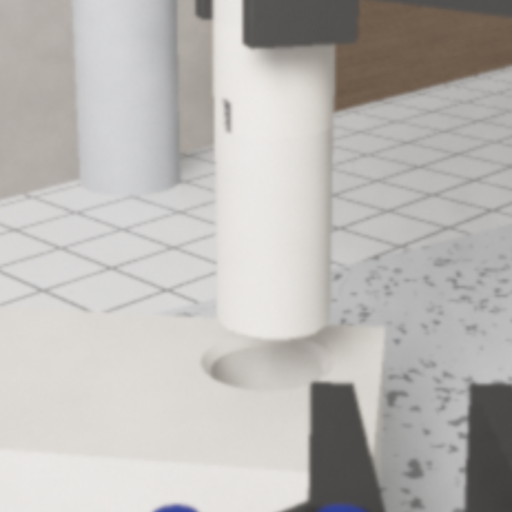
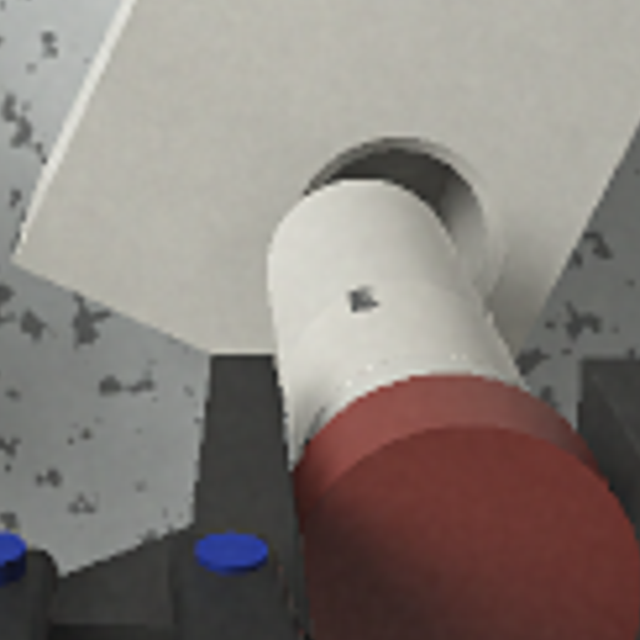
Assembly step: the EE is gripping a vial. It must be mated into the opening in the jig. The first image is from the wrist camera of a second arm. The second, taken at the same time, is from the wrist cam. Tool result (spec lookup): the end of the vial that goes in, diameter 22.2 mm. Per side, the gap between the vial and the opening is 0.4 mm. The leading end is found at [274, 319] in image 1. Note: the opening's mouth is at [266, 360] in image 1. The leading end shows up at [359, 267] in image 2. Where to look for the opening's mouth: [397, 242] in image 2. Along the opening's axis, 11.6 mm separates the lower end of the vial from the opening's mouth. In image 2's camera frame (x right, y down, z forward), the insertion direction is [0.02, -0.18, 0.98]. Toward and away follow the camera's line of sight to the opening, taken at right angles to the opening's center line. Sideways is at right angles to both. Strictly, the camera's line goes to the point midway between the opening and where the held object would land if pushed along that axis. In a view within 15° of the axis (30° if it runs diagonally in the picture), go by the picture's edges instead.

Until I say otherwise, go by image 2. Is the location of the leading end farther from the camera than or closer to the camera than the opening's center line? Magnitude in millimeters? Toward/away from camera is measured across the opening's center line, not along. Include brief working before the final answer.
Image 2: leading end at [359, 267], opening at [397, 242]
Image 1: leading end at [274, 319], opening at [266, 360]
Let g be the gap along the axis, d the offset away from image 2's camera, and s the offset to the right in image 2
s ≈ -5.4 mm
In image 2 it looks 1.0 mm out along the axis: 0.31 g + 0.95 d + 0.04 s = 1.0
In image 1 it looks 8.0 mm out along the axis: 0.91 g + 0.26 d + 0.33 s = 8.0
Solving: g = 11.5 mm, d = -2.5 mm
Answer: Closer, 2.5 mm
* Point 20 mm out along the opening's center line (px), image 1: [266, 268]
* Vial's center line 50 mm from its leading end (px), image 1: [274, 69]
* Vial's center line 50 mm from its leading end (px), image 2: [413, 433]
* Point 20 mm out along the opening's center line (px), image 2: [418, 293]
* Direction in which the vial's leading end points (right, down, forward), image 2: [0.02, -0.18, 0.98]
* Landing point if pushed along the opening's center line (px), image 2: [350, 239]
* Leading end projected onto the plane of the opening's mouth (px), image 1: [274, 373]
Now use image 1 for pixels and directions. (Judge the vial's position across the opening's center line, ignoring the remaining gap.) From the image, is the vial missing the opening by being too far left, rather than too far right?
No
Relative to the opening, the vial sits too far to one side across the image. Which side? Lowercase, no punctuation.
right
